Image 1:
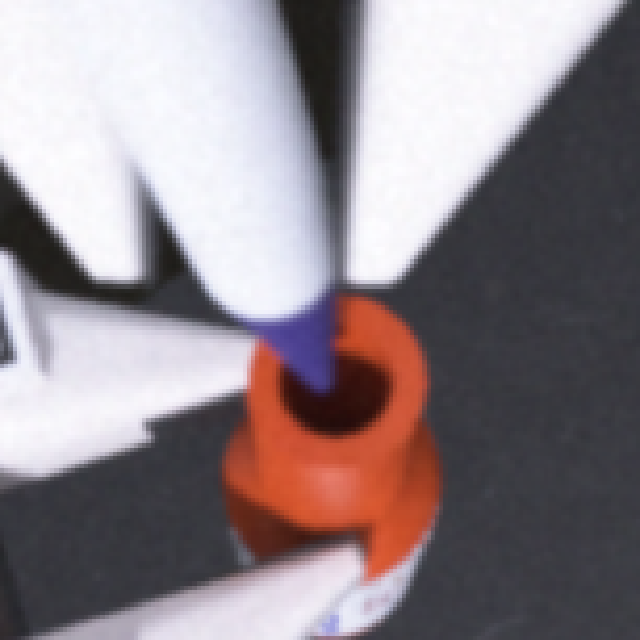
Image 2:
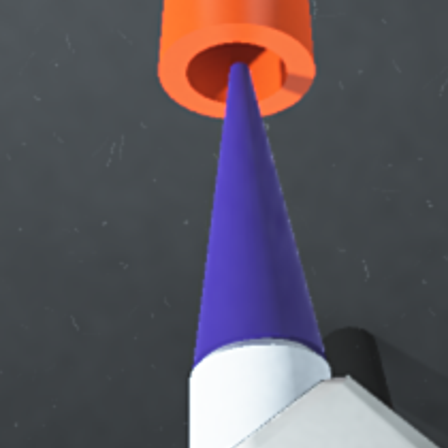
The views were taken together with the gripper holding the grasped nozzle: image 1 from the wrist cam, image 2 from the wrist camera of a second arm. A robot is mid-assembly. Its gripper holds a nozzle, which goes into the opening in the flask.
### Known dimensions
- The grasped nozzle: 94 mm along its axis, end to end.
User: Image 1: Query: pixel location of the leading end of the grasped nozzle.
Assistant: x=322, y=381
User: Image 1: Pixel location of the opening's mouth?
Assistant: x=335, y=381
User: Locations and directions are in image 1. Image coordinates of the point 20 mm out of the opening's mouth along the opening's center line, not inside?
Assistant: x=338, y=319
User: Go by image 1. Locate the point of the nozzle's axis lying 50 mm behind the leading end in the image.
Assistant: x=239, y=177
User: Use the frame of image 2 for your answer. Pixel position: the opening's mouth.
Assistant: x=236, y=74
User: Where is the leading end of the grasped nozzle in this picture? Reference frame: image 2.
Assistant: x=239, y=69
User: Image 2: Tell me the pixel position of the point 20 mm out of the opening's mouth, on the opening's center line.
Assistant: x=236, y=226
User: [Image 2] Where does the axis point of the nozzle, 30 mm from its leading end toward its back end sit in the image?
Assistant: x=255, y=304
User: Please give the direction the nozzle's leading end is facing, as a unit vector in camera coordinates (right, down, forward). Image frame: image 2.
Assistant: [-0.05, -0.68, 0.73]
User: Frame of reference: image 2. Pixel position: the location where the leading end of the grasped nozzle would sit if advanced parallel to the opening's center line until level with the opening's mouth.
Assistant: x=239, y=67
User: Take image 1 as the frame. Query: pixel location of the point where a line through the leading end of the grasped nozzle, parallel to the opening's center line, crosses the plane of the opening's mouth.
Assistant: x=322, y=381
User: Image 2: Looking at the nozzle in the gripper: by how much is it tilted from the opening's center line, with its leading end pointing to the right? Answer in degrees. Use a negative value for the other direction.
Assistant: -3
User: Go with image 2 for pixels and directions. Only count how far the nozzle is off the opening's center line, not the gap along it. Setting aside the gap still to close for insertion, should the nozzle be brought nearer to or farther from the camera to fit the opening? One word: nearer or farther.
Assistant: farther
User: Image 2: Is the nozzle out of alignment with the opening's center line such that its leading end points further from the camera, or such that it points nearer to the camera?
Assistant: Further
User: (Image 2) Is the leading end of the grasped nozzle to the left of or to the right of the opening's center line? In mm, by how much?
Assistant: Right, 0.4 mm
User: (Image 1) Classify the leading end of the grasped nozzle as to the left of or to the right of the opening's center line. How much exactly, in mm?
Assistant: Left, 1.4 mm
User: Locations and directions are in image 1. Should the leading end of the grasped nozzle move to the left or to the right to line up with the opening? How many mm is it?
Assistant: Right, 1.4 mm
